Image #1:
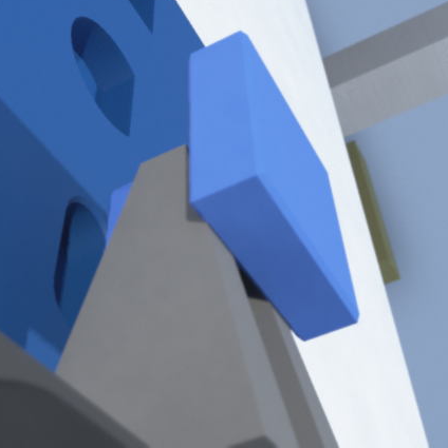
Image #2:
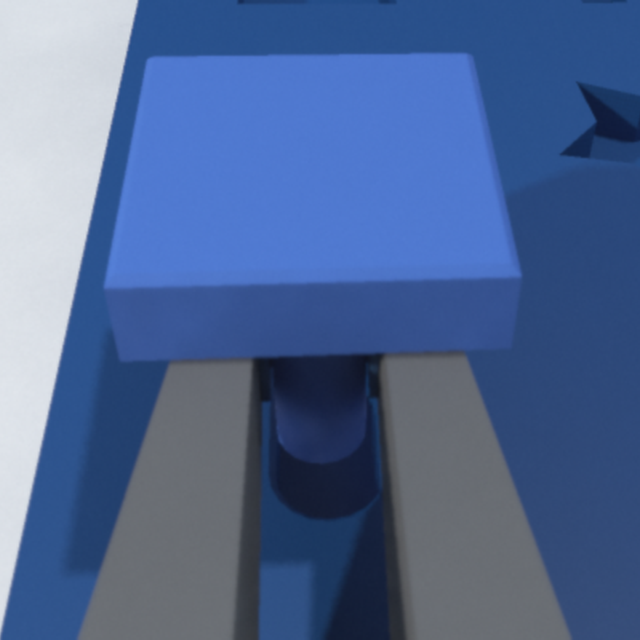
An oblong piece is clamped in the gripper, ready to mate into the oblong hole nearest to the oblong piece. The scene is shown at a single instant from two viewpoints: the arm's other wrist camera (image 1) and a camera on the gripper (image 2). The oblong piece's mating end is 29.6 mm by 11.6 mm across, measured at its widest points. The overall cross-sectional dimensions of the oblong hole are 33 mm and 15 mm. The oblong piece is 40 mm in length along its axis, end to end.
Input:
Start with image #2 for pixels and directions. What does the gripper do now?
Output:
It's lined up and straight, so guide it straight in.
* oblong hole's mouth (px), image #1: (86, 264)
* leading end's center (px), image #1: (119, 248)
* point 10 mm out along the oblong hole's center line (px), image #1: (127, 247)
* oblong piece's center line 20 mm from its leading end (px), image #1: (207, 212)
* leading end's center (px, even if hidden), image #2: (320, 381)
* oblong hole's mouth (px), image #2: (328, 417)
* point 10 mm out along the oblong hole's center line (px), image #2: (328, 371)
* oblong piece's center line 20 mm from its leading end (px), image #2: (317, 277)
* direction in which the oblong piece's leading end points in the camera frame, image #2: [-0.03, 0.73, 0.68]
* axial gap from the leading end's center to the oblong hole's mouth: 8.7 mm
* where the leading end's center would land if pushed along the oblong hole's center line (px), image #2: (321, 420)
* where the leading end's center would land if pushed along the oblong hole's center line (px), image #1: (82, 263)
